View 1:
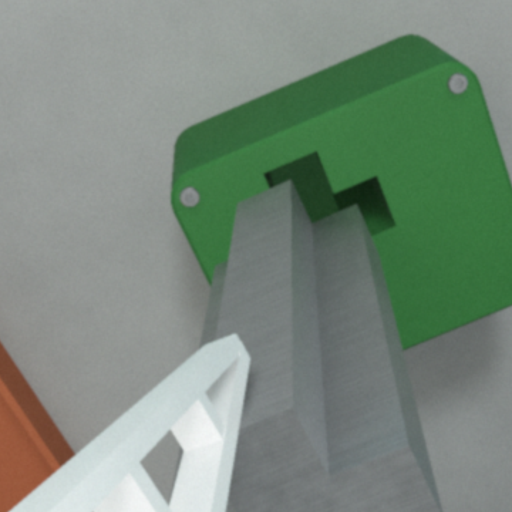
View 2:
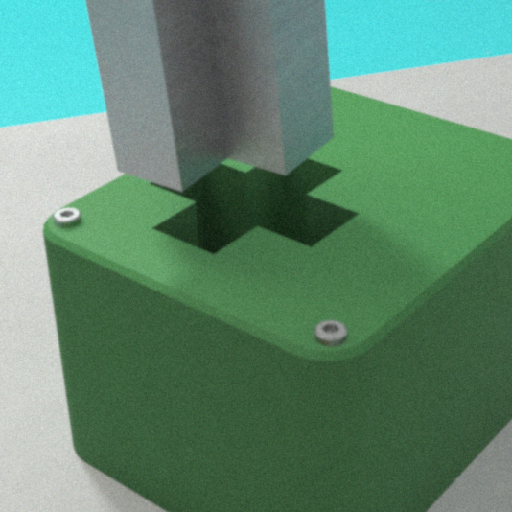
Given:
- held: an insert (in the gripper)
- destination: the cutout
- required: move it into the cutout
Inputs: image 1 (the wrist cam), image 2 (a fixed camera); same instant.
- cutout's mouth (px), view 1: (318, 229)
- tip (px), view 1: (297, 260)
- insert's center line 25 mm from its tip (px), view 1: (298, 298)
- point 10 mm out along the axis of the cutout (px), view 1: (322, 242)
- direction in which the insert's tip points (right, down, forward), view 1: [-0.06, -0.44, 0.89]
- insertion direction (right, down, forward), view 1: [-0.15, -0.44, 0.89]
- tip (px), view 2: (220, 131)
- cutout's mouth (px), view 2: (251, 198)
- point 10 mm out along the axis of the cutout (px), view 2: (250, 148)
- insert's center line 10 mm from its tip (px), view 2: (213, 77)
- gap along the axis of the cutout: 15.8 mm
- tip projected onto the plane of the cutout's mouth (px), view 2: (223, 213)
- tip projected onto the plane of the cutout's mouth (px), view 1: (291, 239)
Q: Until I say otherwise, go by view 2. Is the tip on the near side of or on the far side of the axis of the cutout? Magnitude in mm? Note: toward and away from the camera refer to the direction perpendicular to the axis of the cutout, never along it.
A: 5.1 mm to the near side
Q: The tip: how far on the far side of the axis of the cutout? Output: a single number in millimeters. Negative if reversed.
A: -5.1
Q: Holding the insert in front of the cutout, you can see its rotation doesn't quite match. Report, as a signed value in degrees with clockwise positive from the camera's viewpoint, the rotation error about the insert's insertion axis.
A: -2 degrees
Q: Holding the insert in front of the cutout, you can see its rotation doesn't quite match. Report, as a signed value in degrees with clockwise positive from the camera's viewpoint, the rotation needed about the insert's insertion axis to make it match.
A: +2 degrees
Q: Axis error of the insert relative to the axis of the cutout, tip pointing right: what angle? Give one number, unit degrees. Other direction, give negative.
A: 4
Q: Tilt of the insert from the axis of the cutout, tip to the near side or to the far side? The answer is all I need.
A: far side
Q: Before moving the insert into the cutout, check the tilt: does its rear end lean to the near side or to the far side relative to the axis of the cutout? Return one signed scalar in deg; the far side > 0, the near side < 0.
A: -2
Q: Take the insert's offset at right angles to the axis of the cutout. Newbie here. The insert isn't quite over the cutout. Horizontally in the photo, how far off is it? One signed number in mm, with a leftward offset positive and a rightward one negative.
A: +5.0 mm
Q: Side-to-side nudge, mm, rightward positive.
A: 5.0 mm
